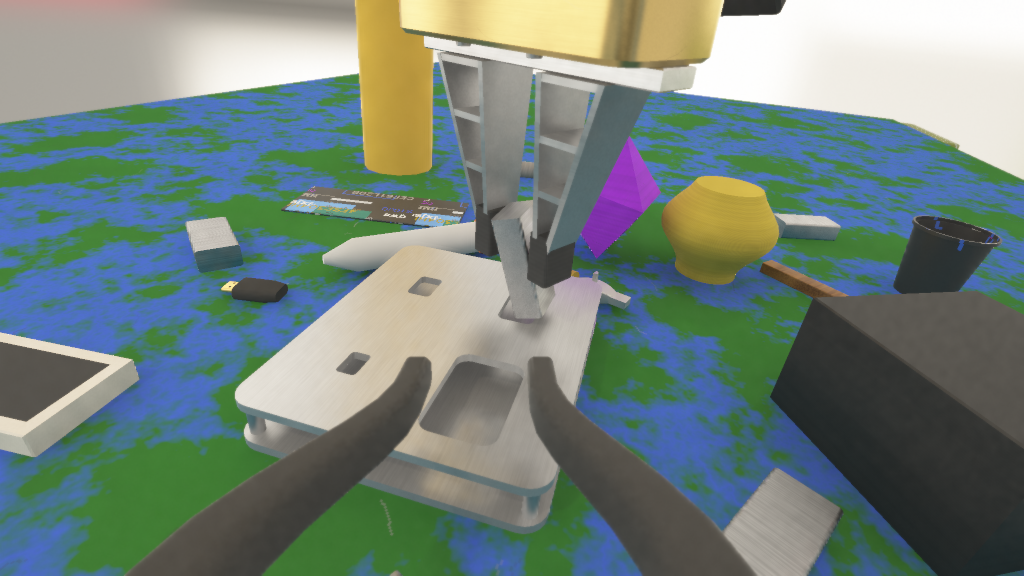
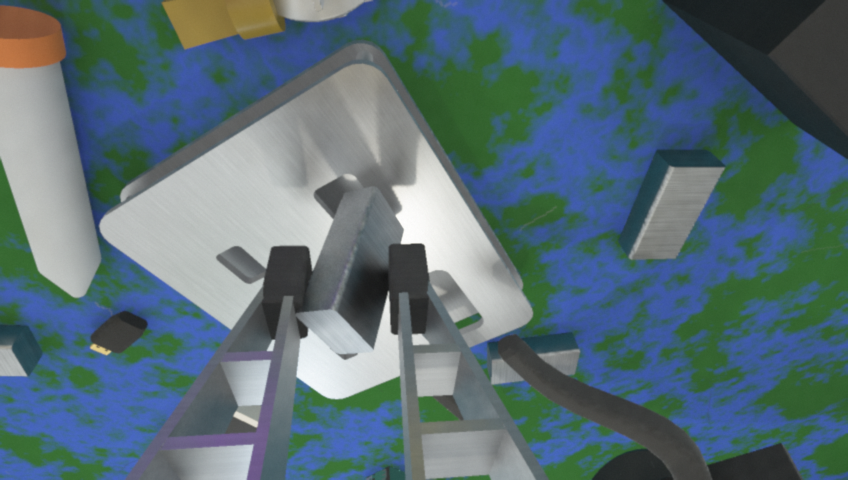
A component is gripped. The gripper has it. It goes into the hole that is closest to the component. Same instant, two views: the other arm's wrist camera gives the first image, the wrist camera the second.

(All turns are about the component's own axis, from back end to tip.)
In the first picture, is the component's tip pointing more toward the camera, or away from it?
away
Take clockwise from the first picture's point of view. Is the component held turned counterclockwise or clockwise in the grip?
counterclockwise
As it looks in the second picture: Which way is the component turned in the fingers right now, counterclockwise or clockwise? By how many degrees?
28 degrees counterclockwise
